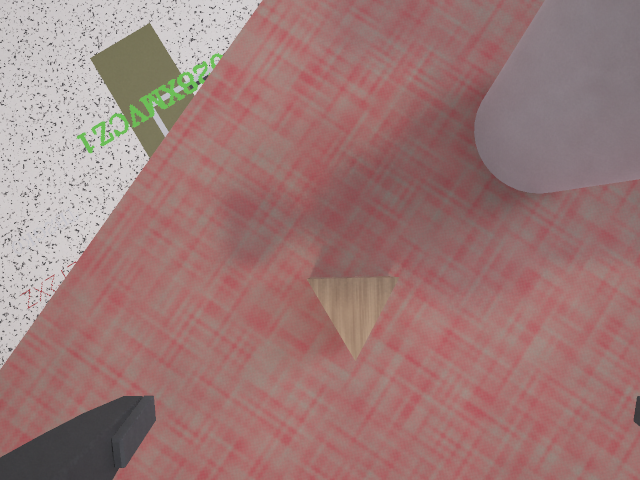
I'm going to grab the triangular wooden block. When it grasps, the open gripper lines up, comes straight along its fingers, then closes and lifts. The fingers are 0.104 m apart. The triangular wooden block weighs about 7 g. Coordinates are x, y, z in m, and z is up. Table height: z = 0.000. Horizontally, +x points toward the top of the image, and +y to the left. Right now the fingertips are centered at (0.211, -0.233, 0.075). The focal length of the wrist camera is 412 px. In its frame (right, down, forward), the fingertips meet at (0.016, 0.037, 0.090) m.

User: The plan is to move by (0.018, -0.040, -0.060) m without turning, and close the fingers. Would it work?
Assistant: No.

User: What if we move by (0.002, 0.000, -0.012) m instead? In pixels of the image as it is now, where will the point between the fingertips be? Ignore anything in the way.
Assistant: (385, 382)

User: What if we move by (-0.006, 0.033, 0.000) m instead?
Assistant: (240, 433)

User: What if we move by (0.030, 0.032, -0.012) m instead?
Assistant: (256, 270)

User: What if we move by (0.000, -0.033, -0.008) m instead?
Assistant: (528, 396)

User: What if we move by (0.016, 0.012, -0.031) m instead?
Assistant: (334, 316)

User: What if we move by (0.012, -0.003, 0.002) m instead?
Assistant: (407, 353)

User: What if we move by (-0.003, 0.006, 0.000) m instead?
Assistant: (367, 421)

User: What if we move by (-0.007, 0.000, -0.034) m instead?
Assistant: (374, 392)
